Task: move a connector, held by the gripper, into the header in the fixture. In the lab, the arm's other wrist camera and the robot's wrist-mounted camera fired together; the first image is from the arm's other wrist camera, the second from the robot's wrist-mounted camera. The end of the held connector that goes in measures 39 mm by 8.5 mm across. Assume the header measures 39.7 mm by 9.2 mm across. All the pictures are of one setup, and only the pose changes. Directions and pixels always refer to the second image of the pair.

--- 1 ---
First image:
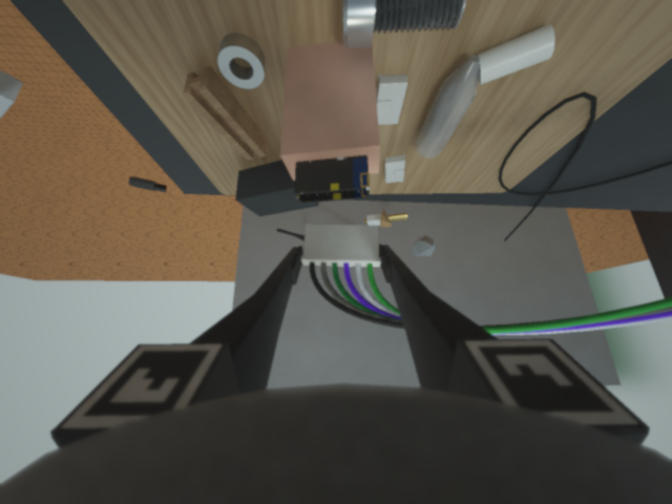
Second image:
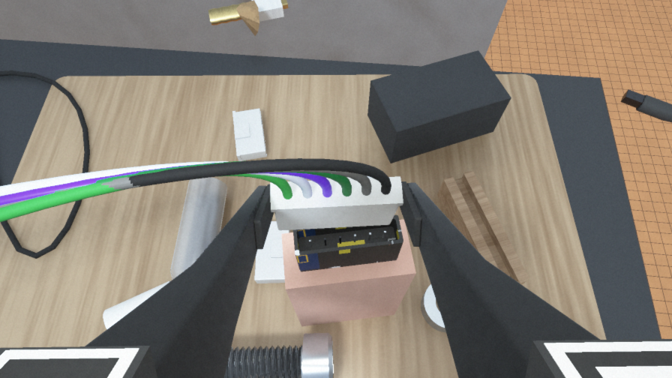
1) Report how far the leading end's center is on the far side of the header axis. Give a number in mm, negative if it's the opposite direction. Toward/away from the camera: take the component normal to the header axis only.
-2
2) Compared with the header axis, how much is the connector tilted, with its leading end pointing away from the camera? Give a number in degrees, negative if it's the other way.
3.6
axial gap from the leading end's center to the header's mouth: 21 mm

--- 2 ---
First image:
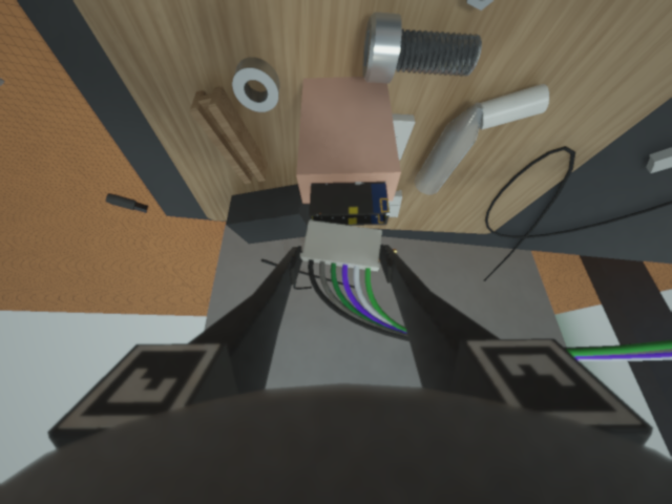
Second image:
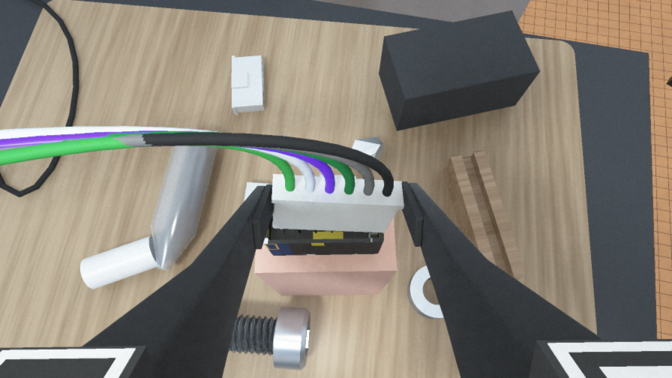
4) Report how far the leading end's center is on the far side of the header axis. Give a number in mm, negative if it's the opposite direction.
1
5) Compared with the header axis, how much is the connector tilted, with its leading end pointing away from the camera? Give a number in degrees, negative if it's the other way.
-9.8
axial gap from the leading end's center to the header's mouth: 4 mm

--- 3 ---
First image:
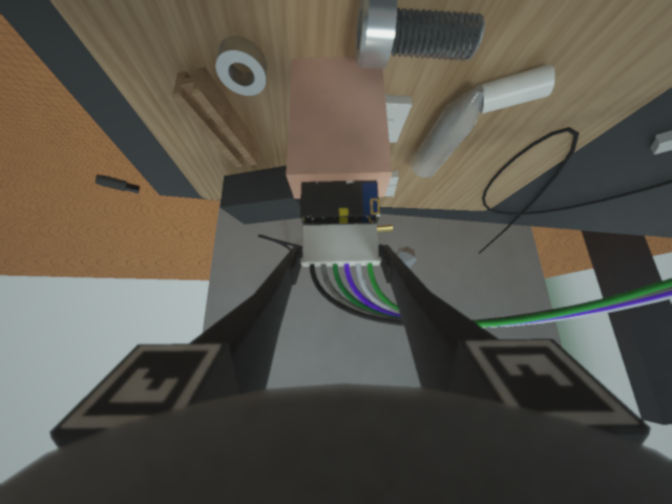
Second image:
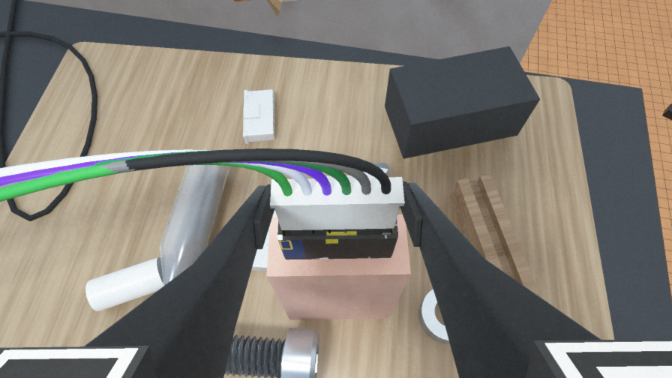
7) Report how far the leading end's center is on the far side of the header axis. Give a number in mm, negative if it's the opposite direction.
0
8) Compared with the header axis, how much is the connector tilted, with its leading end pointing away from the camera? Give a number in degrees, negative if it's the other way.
0.0
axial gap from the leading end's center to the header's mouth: 4 mm
